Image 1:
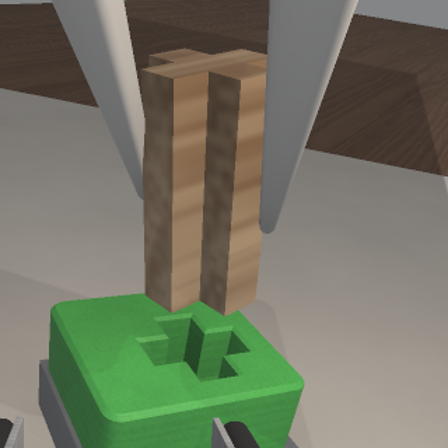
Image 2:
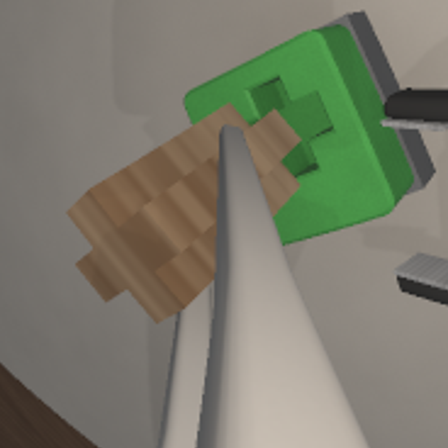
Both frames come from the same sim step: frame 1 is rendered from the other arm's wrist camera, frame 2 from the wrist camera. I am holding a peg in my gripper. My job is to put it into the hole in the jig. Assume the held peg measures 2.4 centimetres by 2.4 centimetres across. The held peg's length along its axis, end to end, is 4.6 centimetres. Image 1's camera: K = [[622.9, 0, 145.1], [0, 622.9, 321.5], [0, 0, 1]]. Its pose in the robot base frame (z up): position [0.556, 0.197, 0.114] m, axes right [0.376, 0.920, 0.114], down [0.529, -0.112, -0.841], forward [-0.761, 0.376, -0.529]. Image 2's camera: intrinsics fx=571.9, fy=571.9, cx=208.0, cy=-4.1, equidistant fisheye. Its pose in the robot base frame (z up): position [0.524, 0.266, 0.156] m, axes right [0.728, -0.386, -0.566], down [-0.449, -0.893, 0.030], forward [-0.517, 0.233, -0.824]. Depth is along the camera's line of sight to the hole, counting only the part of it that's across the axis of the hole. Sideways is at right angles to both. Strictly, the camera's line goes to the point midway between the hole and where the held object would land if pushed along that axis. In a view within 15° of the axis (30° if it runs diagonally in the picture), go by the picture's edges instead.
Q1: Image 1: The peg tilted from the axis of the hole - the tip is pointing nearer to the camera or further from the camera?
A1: Further

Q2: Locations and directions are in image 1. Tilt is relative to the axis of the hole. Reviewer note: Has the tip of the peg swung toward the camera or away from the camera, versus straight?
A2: The tip has swung 4° away from the camera.

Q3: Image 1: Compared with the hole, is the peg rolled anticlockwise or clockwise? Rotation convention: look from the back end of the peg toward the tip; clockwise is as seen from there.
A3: Anticlockwise

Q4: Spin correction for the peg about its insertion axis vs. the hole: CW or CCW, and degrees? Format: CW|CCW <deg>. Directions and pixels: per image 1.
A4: CW 16

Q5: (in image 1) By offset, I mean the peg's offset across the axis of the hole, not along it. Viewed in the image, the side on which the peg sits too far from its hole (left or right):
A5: Left

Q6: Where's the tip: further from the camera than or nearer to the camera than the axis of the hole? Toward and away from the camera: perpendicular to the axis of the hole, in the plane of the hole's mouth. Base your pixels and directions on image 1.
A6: Nearer

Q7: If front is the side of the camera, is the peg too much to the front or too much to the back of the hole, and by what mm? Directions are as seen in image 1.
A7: Too much to the front, 1.5 mm.

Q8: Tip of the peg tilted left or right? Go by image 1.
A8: Right

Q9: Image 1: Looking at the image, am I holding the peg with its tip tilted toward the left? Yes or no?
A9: No

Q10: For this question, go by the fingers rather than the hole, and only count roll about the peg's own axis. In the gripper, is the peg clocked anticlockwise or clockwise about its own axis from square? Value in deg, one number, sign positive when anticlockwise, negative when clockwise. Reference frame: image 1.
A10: -29
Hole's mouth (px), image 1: (196, 344)
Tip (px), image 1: (201, 285)
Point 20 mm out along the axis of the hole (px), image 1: (210, 268)
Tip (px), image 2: (252, 154)
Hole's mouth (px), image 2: (281, 130)
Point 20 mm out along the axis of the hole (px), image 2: (239, 151)
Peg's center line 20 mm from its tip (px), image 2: (206, 193)
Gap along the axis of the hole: 16.4 mm
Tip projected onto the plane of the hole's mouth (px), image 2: (286, 136)
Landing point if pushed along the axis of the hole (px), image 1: (189, 346)

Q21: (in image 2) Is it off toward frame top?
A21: No

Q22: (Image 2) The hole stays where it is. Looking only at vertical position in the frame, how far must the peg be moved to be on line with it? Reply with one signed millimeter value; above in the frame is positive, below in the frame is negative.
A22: +2.0 mm
